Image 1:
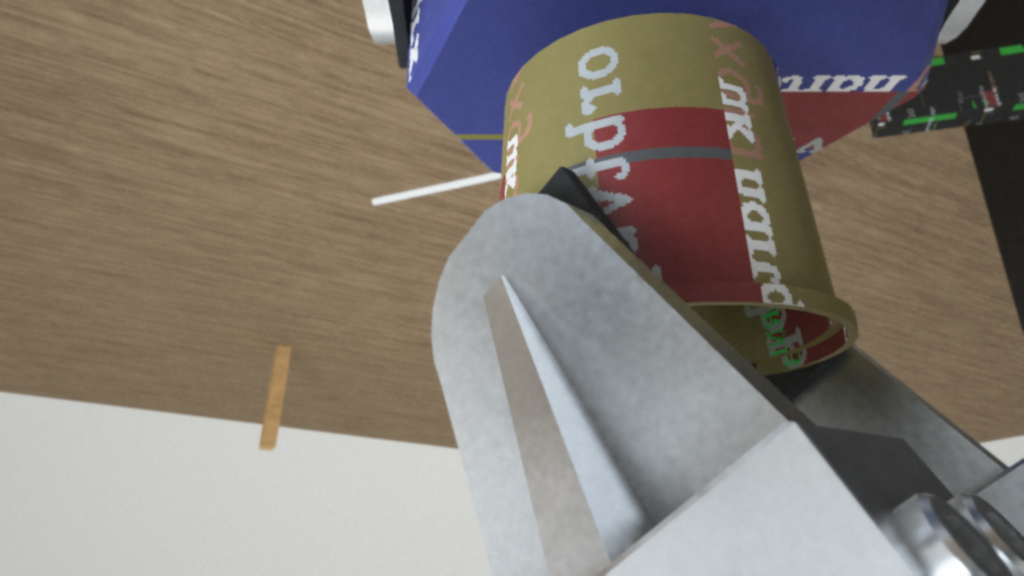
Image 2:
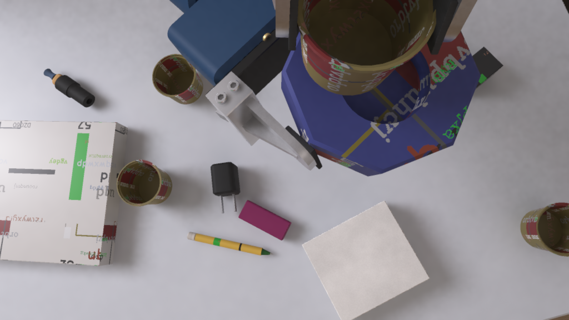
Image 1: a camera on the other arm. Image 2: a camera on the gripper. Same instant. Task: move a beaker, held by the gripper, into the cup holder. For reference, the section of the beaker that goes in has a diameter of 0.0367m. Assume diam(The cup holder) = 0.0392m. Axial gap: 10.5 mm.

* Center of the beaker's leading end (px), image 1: [636, 104]
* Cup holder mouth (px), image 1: [657, 104]
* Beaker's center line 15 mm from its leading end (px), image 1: [645, 201]
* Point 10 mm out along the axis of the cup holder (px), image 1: [660, 158]
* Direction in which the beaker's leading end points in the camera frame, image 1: [-0.03, -0.95, 0.32]
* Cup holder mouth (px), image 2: [384, 78]
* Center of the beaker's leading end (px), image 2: [347, 50]
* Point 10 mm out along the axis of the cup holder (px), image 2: [391, 70]
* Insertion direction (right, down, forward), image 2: [-0.02, 0.08, 1.00]
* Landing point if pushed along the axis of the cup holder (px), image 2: [343, 59]
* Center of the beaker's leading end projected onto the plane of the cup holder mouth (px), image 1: [632, 38]

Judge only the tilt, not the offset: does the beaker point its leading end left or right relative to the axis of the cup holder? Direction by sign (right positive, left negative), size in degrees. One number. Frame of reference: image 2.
1

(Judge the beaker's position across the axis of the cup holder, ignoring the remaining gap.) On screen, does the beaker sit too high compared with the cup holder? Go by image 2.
Yes

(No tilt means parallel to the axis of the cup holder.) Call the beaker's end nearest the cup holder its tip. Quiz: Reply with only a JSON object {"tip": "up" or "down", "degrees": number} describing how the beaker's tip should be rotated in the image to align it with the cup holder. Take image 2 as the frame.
{"tip": "up", "degrees": 3}

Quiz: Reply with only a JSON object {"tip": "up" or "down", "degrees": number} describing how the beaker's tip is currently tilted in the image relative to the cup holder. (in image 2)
{"tip": "down", "degrees": 3}
